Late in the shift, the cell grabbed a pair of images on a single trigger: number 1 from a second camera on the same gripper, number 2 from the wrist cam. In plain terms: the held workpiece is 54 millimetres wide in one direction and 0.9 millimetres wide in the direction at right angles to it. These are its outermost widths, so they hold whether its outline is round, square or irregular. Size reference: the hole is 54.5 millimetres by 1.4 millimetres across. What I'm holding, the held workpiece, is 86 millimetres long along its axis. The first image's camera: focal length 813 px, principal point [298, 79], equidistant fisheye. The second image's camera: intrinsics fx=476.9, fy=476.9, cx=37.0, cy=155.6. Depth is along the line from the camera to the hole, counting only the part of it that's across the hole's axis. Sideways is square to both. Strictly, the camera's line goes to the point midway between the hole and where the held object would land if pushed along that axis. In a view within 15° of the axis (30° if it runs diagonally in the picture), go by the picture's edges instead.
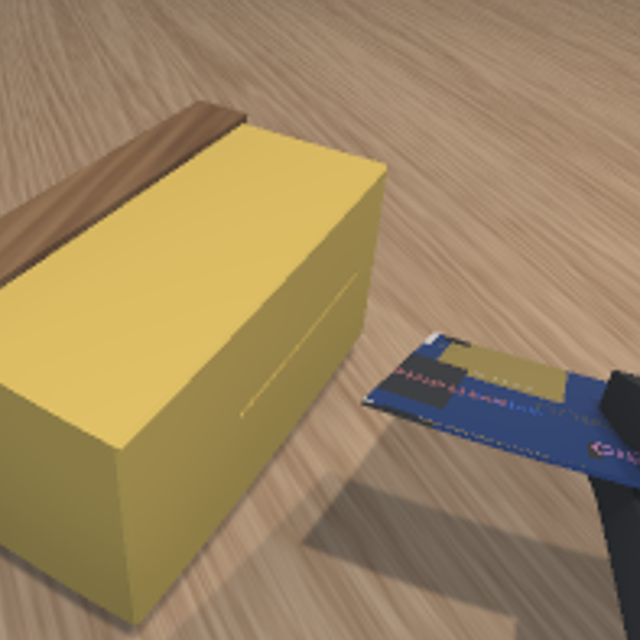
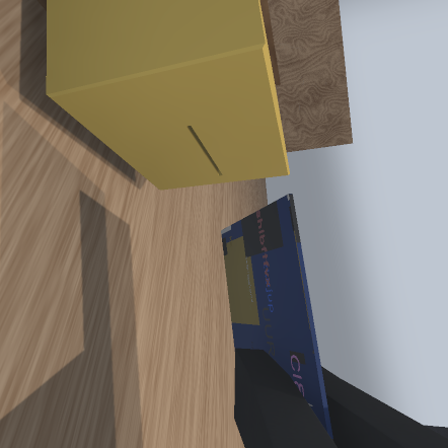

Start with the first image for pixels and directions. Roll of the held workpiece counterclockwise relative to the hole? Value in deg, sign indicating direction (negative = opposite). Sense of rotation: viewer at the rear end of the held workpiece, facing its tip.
-25
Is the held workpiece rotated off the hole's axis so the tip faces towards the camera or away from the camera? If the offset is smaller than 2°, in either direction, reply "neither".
neither
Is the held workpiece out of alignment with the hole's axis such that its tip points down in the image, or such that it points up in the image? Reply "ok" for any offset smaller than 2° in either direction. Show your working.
Tip at [403, 362]
30 mm back along its center line: [565, 410]
If it were straight, that would be at [564, 413]
The difference has a component of 2.5 px up in the image
At about 5.77 px/mm, that's 2.5 / 5.77 = 0.4 mm
Its rear end leans asin(0.4 / 30) = 1° that way, so its tip points down in the image
Answer: ok
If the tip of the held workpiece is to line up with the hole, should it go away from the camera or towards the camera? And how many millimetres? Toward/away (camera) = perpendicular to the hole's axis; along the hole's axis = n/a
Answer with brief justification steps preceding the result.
The first image: tip at [403, 362], hole at [306, 335]
The second image: tip at [249, 215], hole at [206, 154]
Let g be the gap along the axis, d the offset away from the first image's camera, and s the offset downward in the first image
s ≈ -1.4 mm
In the first image it looks 17.8 mm out along the axis: 0.96 g + 0.29 d = 17.8
In the second image it looks 9.6 mm across the axis (right is positive): -0.54 d - 0.84 s = 9.6
Solving: g = 23.3 mm, d = -15.6 mm
Answer: 15.6 mm away
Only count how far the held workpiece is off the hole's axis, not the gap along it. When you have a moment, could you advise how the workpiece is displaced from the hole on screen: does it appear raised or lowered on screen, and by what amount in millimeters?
Raised, 1.4 mm
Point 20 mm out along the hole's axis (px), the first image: [398, 368]
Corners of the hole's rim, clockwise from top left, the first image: [357, 270], [356, 275], [242, 415], [242, 410]
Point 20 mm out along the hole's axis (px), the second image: [213, 214]
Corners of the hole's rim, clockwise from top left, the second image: [186, 127], [191, 126], [222, 174], [218, 175]
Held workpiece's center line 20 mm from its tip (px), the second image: [259, 288]
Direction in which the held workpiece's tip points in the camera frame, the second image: [0.00, -0.95, 0.30]
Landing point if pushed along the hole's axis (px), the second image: [239, 138]
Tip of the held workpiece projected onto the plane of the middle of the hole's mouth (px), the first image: [286, 320]
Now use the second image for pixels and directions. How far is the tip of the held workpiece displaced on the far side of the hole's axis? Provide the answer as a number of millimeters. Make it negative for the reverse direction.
-12.0
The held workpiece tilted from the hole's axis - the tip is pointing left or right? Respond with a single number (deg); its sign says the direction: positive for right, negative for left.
0
